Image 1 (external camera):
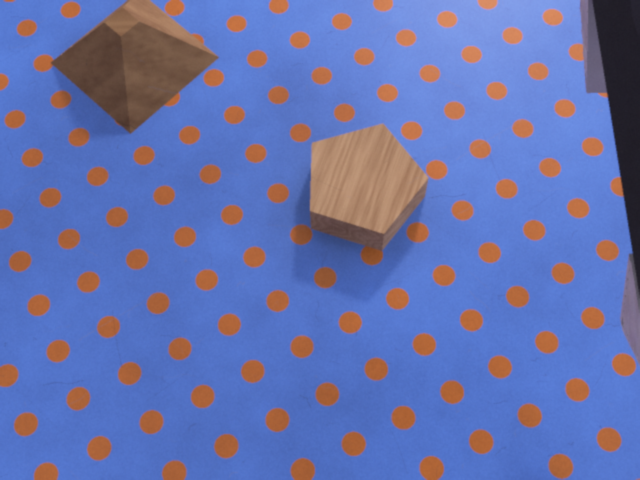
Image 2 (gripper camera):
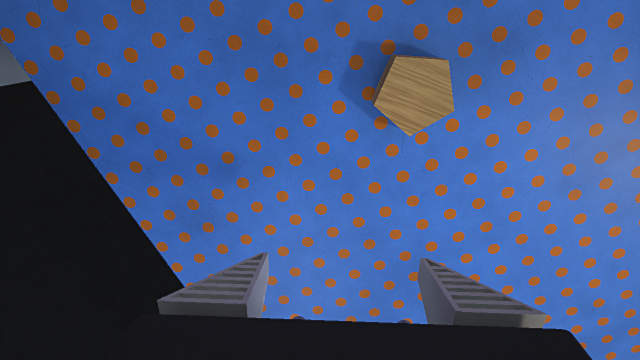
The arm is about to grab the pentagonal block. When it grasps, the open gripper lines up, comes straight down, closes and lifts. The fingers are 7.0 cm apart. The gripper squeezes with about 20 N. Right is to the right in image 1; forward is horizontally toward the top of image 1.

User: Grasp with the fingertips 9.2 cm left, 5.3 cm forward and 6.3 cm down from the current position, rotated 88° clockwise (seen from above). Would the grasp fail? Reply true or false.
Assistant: true
